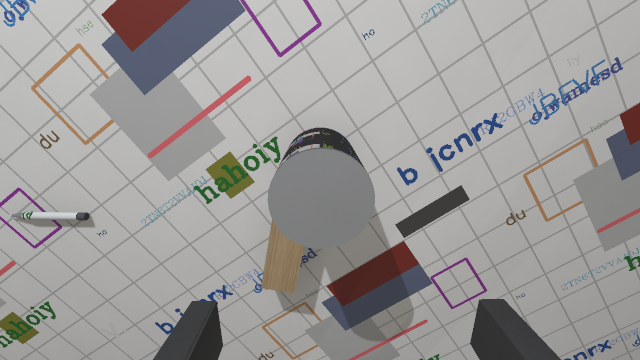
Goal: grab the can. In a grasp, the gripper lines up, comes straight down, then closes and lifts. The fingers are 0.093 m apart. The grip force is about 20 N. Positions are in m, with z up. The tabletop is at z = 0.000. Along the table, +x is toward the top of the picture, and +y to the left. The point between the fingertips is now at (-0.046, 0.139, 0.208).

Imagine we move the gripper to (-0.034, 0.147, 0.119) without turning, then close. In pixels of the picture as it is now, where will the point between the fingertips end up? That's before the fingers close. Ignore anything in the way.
(322, 200)

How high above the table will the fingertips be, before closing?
0.119 m

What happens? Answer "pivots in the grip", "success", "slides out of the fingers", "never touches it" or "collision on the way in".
never touches it

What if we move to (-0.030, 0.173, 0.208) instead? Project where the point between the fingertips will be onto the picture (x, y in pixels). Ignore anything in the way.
(252, 287)

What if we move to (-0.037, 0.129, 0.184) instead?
(365, 263)

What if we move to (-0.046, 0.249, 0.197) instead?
(71, 302)

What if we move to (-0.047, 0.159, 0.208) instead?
(293, 324)

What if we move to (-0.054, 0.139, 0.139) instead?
(336, 243)

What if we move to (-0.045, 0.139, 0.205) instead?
(346, 312)

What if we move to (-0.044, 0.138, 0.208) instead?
(351, 317)

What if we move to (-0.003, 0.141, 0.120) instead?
(332, 155)
